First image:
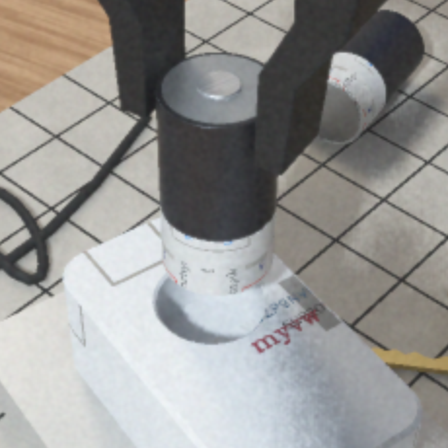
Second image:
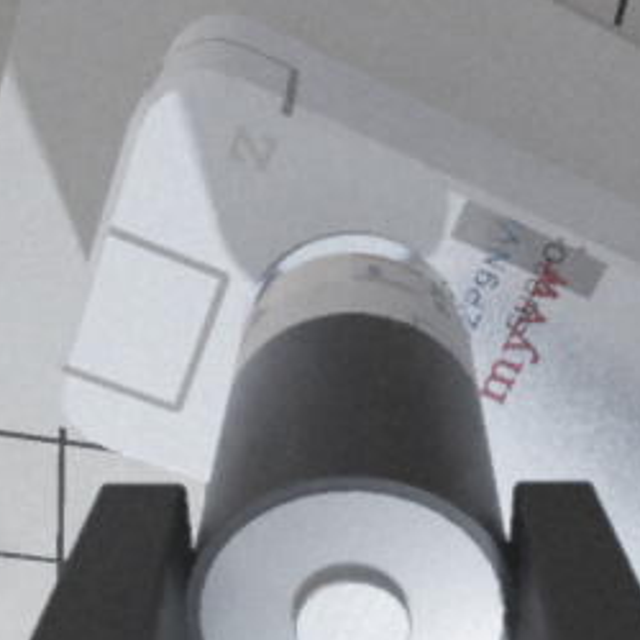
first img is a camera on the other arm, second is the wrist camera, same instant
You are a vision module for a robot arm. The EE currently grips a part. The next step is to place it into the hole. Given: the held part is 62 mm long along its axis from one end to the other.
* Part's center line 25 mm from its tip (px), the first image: (218, 193)
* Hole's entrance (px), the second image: (357, 344)
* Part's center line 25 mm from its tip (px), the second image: (355, 448)
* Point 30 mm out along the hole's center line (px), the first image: (211, 229)
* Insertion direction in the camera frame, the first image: [-0.02, 0.67, 0.74]
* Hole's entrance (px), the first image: (211, 299)
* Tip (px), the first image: (217, 256)
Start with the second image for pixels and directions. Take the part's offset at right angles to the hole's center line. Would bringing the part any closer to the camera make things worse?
Yes
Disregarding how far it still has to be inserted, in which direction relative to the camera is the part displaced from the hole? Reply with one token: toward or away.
toward
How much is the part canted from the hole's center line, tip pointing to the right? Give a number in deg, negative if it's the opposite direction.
1.0
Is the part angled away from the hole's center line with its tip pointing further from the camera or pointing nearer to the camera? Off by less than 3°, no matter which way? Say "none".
none
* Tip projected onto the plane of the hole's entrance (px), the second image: (355, 322)
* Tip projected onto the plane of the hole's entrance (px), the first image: (216, 291)
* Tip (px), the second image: (356, 365)
